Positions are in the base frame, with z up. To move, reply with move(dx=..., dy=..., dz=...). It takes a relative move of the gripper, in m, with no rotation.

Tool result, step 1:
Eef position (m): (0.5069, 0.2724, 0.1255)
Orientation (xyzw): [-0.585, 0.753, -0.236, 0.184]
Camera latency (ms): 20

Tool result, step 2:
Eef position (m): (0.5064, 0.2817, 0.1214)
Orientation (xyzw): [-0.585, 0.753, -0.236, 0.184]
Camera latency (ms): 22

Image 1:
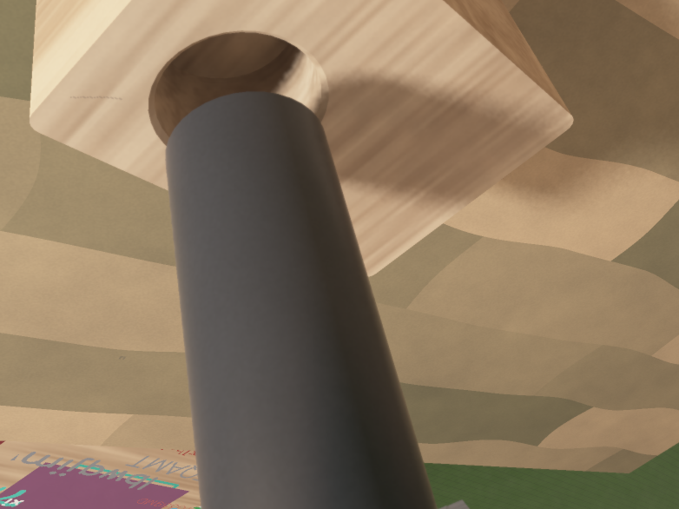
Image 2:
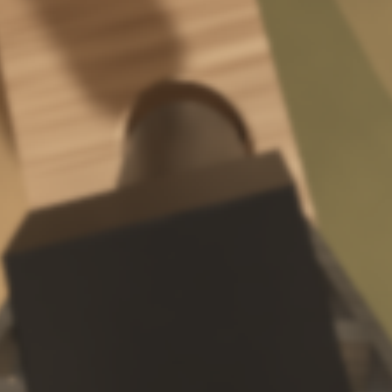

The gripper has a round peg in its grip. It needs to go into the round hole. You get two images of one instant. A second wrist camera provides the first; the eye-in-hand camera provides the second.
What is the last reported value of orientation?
[-0.585, 0.753, -0.236, 0.184]
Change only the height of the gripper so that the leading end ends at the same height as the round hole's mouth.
move(dx=0.0000, dy=0.0000, dz=-0.0102)
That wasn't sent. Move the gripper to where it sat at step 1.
move(dx=0.0005, dy=-0.0093, dz=0.0041)
